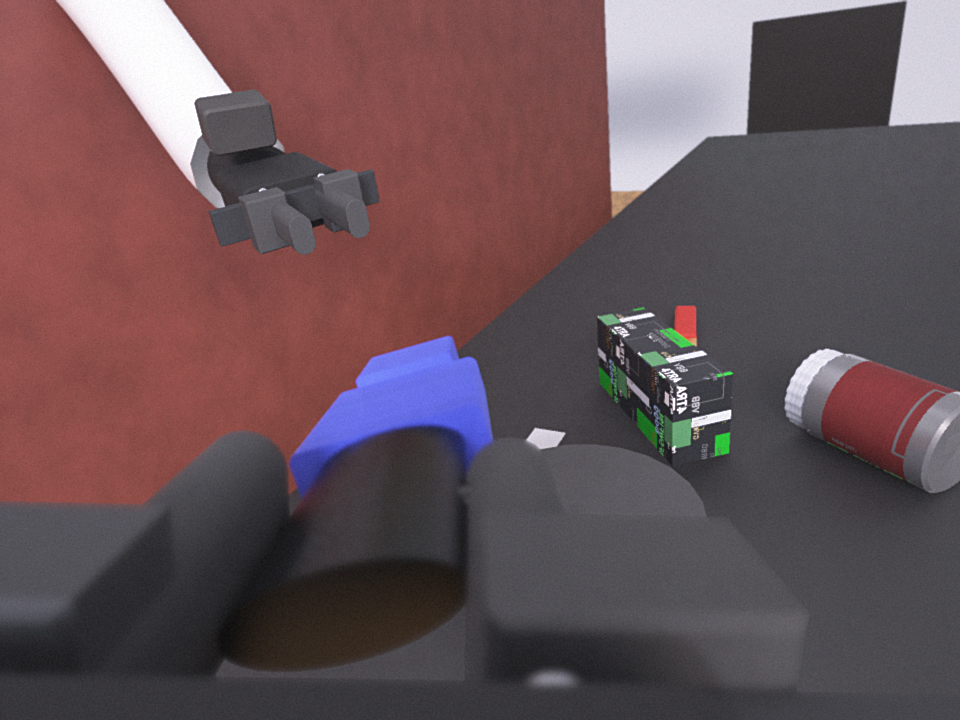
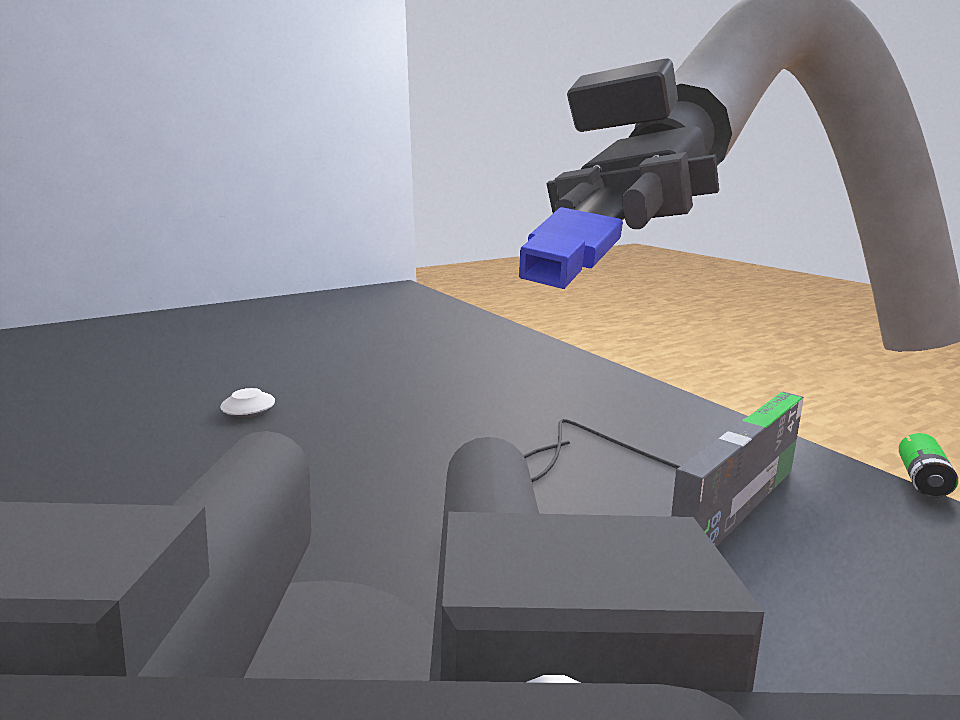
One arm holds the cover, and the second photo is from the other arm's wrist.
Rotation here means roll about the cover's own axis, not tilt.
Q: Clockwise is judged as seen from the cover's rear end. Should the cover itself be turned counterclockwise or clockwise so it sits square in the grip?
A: Clockwise
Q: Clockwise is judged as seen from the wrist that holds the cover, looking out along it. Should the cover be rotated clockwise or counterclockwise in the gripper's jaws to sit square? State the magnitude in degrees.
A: 18° clockwise
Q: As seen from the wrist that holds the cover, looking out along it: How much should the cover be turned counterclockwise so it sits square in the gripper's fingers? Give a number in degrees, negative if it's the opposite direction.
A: -18
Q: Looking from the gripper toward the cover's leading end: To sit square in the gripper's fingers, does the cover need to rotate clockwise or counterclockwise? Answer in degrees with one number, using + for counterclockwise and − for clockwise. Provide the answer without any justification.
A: -18
